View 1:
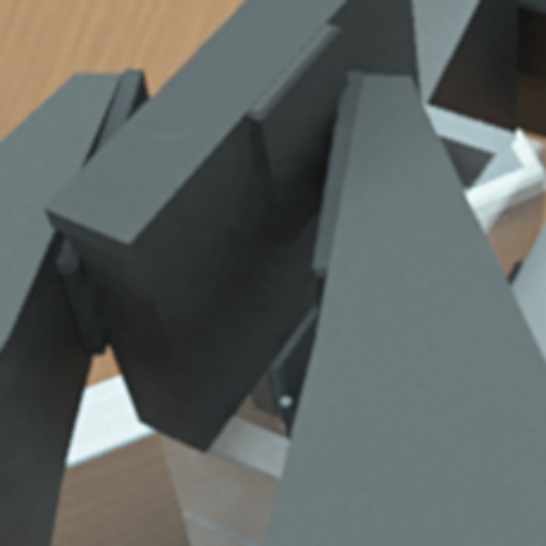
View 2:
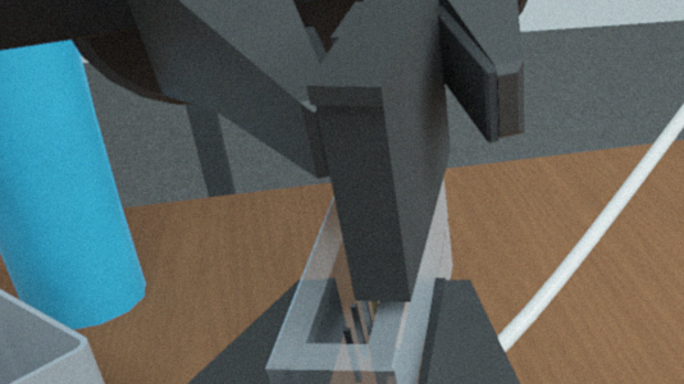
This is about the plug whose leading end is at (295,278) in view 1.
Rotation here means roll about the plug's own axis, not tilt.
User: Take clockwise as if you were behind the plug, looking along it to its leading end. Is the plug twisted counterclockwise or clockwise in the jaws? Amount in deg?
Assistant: clockwise, 25.6 degrees

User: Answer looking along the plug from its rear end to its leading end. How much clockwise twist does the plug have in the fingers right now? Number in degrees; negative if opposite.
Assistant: 25.6

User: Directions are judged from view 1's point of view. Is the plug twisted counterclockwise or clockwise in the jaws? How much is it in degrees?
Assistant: clockwise, 25.6 degrees

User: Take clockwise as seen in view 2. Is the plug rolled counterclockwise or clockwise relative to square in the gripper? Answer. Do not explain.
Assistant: clockwise
